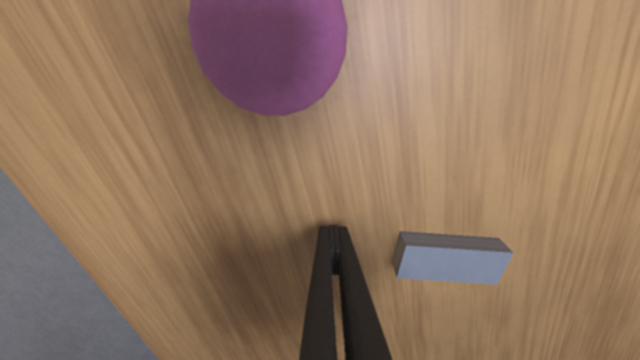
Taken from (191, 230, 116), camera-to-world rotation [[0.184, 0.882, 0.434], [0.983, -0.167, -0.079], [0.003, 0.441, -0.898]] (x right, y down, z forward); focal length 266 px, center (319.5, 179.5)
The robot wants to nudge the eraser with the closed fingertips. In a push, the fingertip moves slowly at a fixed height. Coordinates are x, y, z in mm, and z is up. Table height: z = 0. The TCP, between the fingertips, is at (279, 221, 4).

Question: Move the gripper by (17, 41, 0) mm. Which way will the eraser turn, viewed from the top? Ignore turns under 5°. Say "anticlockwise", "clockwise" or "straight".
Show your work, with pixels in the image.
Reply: The push goes from (332, 236) to (411, 249).
In the image, it goes mostly right.
The center of mass is at (448, 257).
The push's line passes through the center of mass.
Pushing right, through the center of mass, slides it with almost no turn.
Answer: straight

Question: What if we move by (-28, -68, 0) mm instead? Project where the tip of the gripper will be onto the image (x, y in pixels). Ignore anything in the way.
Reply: (188, 212)
